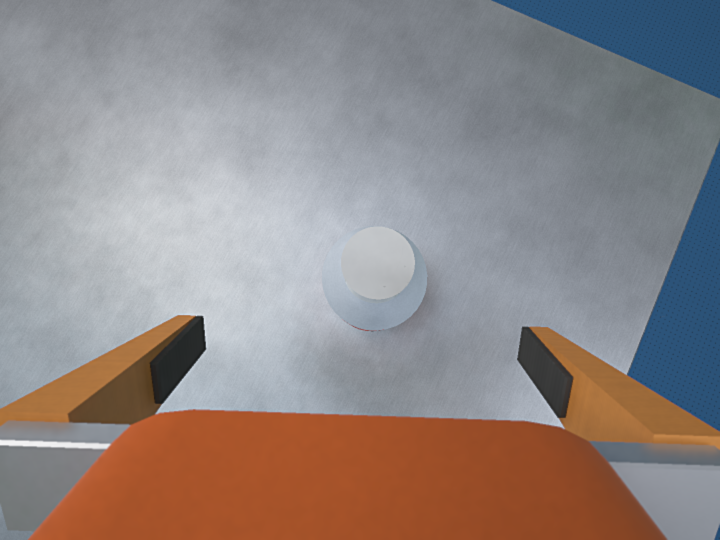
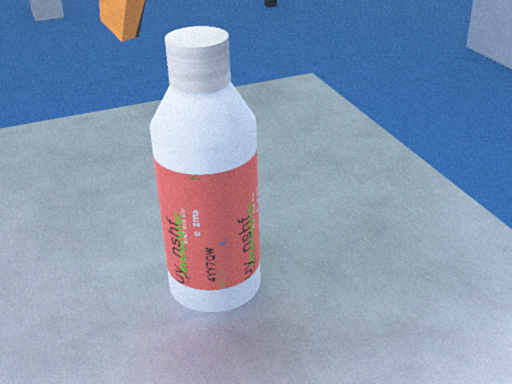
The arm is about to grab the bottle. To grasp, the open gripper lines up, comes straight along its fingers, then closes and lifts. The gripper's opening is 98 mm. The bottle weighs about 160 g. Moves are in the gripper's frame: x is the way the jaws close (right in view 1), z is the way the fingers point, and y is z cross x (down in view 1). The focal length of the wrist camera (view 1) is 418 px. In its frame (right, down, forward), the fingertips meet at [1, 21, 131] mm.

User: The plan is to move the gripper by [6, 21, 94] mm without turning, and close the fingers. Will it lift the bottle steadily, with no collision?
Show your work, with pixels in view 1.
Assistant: Open fingertips: [283, 293] and [464, 299]
Their height above the table: 69 mm
Way in: clear.
The fingers overlap it by 41 mm from their tips.
Width at the pads: 49 mm
Once gripped, the pads press on it about 5° from head-on.
Weight: about 160 g
Center of mass: [372, 286]
The pads can hold that.
Answer: Yes.
